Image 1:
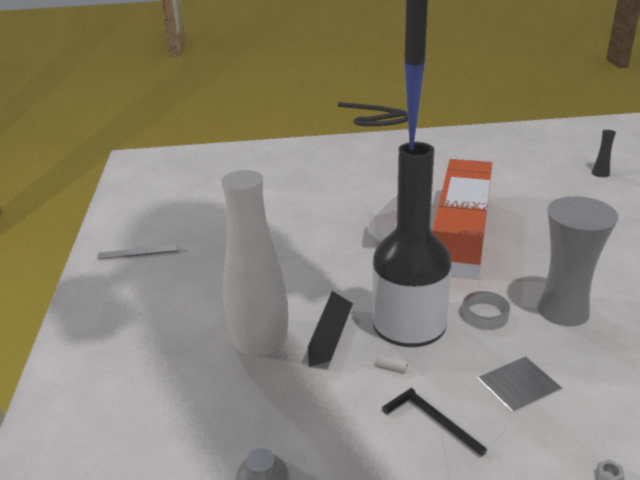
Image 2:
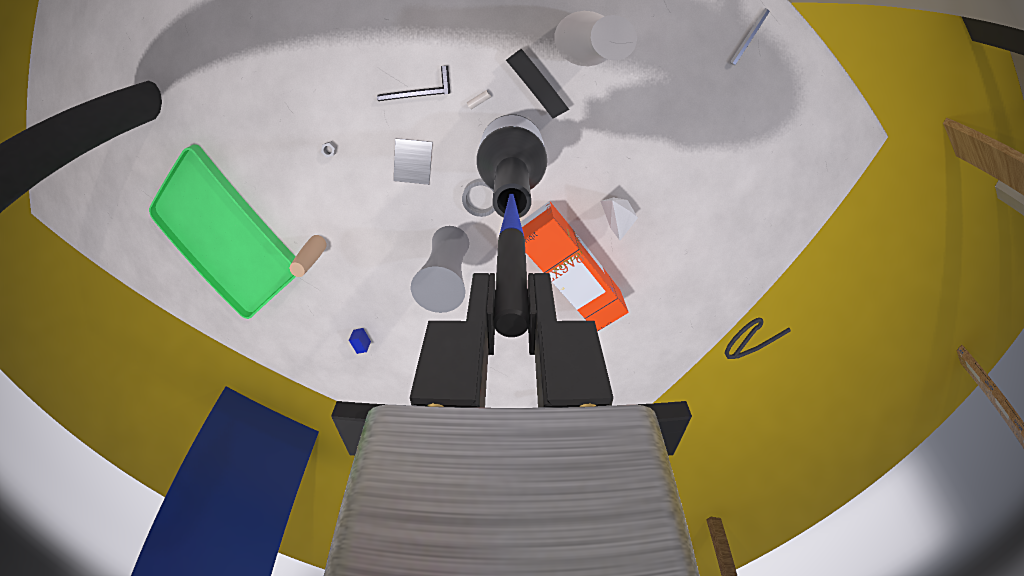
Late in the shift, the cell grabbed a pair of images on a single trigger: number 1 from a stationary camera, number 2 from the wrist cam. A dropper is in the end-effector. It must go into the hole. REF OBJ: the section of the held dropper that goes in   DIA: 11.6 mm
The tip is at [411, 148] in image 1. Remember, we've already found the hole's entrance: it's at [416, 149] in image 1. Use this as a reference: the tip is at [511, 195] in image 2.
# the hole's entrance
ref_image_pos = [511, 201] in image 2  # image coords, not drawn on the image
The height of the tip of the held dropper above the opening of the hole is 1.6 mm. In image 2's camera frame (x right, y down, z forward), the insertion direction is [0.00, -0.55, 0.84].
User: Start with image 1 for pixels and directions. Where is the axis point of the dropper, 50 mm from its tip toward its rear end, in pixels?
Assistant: [414, 69]
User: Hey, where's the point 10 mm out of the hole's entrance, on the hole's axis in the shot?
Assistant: [417, 134]
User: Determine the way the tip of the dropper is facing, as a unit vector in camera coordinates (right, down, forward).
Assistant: [0.04, 0.84, 0.54]
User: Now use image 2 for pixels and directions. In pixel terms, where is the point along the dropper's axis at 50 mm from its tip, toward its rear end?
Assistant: [511, 235]
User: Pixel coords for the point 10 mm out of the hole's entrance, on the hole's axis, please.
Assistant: [512, 208]
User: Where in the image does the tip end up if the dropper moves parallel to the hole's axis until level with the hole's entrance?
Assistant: [511, 194]
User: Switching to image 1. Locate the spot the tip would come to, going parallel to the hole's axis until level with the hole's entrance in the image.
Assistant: [411, 151]
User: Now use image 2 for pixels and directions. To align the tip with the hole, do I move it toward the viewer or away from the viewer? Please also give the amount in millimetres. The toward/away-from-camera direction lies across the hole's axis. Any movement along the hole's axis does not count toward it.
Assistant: Away, 4.4 mm
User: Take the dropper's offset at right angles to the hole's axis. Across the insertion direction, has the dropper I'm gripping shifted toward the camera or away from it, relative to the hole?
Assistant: It has shifted toward the camera.
